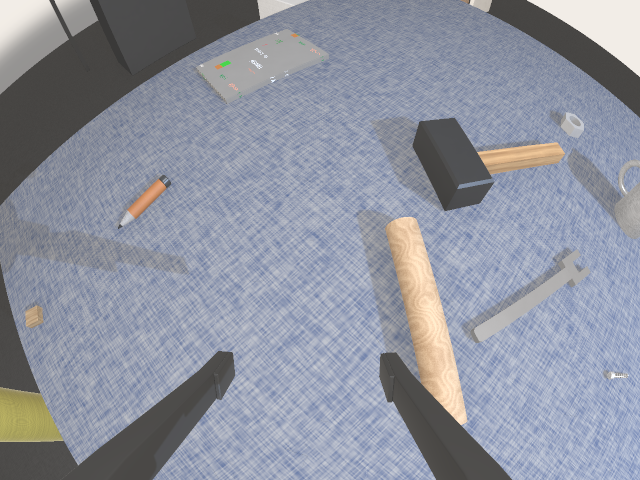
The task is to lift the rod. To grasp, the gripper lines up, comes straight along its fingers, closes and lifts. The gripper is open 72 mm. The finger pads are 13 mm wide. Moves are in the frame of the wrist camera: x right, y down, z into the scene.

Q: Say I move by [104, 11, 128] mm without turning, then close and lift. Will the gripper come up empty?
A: No.

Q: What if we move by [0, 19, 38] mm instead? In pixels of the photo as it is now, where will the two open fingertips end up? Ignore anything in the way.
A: [251, 370] and [367, 371]

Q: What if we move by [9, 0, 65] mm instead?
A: [270, 330] and [375, 329]

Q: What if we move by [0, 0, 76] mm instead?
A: [260, 325] and [360, 325]

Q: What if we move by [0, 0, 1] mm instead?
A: [234, 363] and [379, 364]

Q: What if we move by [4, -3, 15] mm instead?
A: [248, 350] and [383, 350]

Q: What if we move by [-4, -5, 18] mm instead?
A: [235, 343] and [366, 344]

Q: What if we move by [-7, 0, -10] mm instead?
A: [216, 370] and [369, 373]
